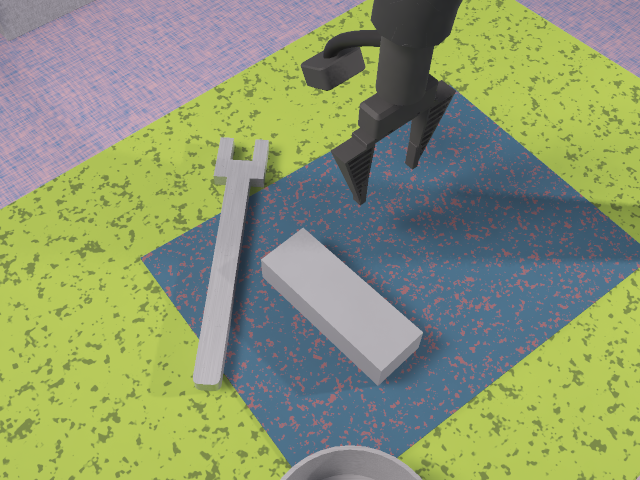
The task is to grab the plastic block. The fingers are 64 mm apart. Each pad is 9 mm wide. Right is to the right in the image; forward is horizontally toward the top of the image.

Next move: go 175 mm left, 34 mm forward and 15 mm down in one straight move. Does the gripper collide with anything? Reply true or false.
false
